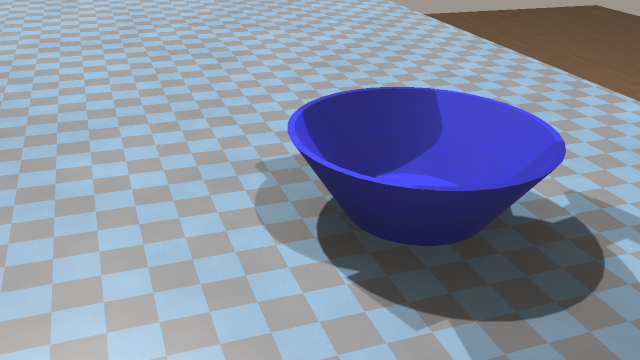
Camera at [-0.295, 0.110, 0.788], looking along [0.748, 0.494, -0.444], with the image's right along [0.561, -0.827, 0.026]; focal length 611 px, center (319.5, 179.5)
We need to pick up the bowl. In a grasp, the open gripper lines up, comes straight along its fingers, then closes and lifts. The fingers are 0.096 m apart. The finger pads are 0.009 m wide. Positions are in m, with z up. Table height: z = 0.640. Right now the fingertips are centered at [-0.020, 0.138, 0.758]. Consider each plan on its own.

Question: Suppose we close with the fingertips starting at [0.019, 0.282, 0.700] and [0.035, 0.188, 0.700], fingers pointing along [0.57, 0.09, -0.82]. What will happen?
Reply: The fingers miss it, and close on air.

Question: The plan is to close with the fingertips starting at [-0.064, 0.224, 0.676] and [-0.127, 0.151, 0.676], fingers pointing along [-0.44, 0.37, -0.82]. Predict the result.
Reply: It swings in the fingers, since they grip too far from its center of mass.
